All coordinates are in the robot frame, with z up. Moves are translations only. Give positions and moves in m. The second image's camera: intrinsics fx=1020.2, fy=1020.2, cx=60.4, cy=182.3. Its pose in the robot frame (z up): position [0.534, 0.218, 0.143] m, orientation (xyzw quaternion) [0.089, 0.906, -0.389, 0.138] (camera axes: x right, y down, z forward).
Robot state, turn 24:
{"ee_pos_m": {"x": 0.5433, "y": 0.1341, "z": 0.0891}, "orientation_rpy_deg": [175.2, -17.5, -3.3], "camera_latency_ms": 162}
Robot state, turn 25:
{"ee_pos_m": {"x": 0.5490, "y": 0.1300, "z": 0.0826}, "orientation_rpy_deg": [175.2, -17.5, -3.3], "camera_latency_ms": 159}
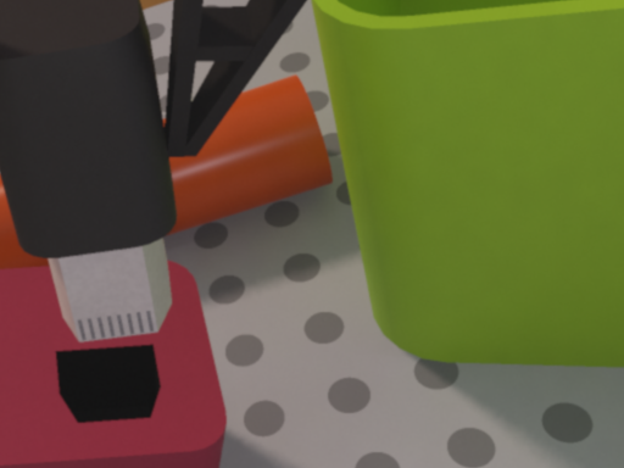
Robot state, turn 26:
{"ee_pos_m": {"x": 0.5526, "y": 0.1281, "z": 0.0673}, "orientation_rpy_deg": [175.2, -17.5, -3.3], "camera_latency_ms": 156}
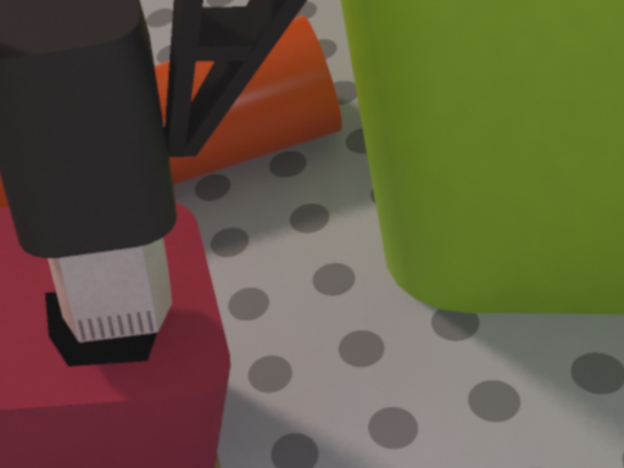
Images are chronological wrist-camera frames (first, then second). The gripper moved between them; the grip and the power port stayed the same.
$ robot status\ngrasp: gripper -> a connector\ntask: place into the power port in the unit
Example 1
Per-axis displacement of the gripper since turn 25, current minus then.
{"x": 0.0036, "y": -0.0019, "z": -0.0153}

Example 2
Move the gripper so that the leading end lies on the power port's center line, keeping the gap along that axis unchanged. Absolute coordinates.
{"x": 0.5544, "y": 0.1283, "z": 0.0679}

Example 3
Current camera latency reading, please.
156 ms
